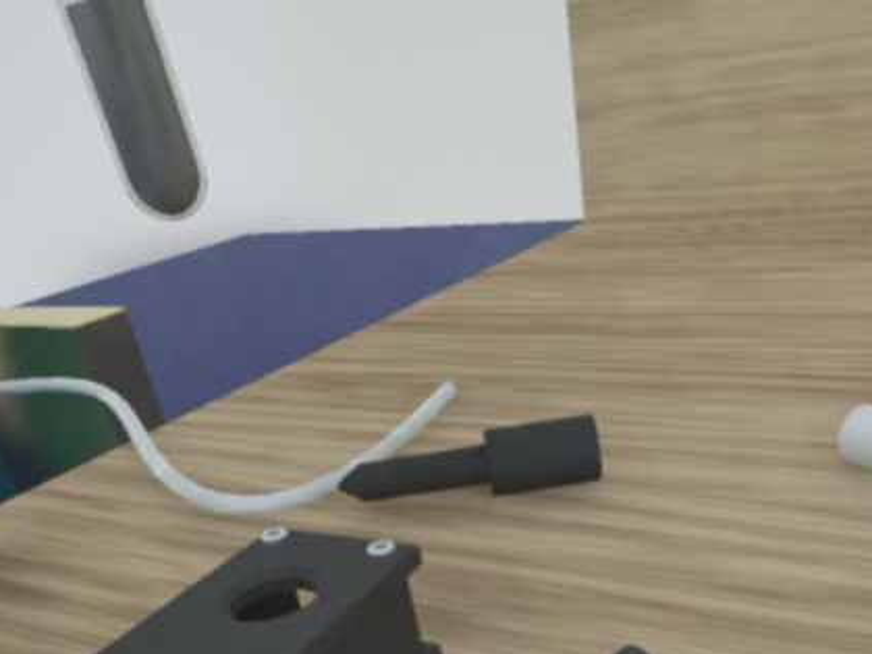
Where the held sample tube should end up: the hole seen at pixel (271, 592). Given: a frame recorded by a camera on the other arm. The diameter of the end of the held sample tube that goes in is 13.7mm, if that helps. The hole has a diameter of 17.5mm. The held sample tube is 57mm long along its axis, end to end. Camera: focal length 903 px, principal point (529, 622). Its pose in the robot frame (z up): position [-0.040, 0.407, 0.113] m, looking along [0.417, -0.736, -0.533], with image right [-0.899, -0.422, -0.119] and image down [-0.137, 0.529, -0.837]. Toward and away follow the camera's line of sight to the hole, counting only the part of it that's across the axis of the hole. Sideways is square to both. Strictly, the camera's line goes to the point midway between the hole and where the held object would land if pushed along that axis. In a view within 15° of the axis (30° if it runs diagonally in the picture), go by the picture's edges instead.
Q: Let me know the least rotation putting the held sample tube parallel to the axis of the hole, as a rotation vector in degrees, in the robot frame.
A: [2, -1, 0]
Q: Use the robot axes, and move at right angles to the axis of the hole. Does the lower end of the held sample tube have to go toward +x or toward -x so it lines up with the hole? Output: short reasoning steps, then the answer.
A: Move to the right ≈ -4.0 mm, along [-0.69, -0.72, 0.00]
Move away from the viewer ≈ -16.3 mm, along [0.72, -0.69, 0.00]
x: -4.0 × -0.69 + -16.3 × 0.72 = -9.0 mm
Answer: -x
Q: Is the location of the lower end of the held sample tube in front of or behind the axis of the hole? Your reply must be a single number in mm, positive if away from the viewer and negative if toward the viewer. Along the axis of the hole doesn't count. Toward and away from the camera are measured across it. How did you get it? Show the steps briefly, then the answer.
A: Tip at (179, 219), hole at (271, 592)
Gap along the axis ≈ 65.6 mm
Pushed straight in, it lands at (280, 553)
Its miss has a component of 35.3 px away from the viewer
Scale that way ≈ 2.16 px/mm
Offset = 35.3 / 2.16 = 16.3 mm
Answer: 16.3
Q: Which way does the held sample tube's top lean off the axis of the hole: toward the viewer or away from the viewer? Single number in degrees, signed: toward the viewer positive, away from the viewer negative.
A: 1
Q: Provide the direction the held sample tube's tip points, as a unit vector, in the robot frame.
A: [-0.02, -0.04, -1.00]
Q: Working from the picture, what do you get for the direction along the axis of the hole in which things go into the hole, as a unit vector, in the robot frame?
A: [0.00, 0.00, -1.00]
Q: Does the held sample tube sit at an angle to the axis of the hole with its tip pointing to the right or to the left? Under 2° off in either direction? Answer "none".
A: right
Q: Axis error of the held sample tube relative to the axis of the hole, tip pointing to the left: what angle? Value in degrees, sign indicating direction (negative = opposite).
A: -3
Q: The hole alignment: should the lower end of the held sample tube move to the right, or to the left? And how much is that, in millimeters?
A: left, 4.0 mm
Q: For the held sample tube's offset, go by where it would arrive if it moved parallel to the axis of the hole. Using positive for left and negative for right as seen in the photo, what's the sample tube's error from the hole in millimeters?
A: -4.0 mm
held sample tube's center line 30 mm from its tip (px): (107, 11)
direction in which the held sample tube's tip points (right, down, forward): [0.16, 0.82, 0.55]
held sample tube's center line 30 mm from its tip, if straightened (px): (115, 10)
